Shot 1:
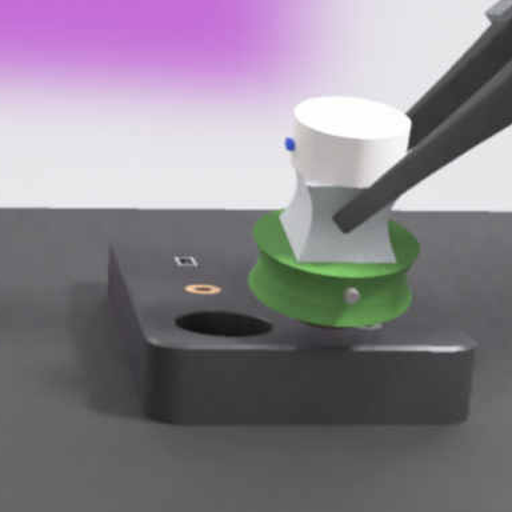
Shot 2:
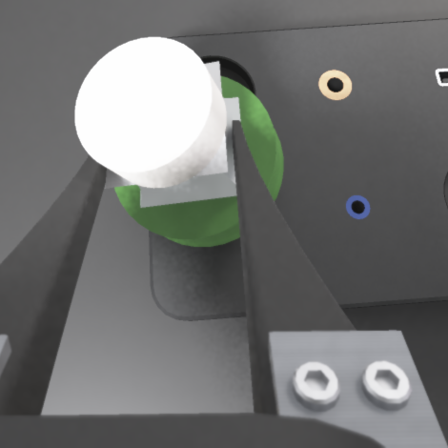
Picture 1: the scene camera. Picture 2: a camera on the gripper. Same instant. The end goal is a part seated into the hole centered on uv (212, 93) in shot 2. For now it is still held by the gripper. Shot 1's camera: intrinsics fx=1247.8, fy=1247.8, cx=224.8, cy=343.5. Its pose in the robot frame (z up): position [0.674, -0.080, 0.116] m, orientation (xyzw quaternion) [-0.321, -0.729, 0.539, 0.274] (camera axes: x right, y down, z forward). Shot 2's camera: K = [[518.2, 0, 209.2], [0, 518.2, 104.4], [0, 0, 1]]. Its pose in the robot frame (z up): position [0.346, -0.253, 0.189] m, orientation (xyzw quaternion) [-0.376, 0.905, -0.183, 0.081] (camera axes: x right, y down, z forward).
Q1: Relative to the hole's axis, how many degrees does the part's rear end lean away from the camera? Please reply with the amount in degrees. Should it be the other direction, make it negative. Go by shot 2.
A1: 0
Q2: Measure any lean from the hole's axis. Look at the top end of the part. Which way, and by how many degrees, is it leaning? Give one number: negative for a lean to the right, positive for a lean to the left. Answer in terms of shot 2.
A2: +14°
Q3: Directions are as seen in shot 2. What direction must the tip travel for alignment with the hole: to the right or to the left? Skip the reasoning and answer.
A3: right
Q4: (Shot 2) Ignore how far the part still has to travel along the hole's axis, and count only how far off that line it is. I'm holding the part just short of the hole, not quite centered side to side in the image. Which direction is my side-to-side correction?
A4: Rightward.
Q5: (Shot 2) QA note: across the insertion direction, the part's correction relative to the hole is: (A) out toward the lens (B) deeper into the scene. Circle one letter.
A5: B
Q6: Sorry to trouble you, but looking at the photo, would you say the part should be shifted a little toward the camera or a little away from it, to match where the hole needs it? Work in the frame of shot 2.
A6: away
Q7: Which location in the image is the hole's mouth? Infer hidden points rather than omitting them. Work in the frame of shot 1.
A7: (224, 323)
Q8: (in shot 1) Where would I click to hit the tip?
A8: (326, 309)
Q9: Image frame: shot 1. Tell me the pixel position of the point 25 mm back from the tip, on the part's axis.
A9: (337, 232)
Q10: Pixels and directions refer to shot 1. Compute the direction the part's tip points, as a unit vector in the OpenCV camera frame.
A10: [-0.08, 0.86, 0.50]
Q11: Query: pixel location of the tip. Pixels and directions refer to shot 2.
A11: (211, 172)
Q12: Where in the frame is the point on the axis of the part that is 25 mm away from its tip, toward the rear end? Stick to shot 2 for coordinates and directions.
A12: (188, 149)
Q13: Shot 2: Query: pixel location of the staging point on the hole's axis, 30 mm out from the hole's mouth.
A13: (212, 51)
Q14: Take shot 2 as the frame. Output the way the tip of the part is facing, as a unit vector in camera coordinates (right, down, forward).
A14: [0.26, 0.38, 0.89]
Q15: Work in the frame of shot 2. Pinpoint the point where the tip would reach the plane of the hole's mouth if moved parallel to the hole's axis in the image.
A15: (211, 177)
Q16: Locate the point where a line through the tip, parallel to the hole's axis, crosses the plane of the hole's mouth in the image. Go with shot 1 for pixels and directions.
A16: (325, 326)
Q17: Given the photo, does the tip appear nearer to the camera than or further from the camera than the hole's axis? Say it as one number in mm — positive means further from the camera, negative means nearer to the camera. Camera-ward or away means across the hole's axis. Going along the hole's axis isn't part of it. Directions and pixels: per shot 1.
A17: 3.8
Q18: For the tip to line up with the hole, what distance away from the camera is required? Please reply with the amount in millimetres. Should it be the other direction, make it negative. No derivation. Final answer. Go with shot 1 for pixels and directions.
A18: -3.8
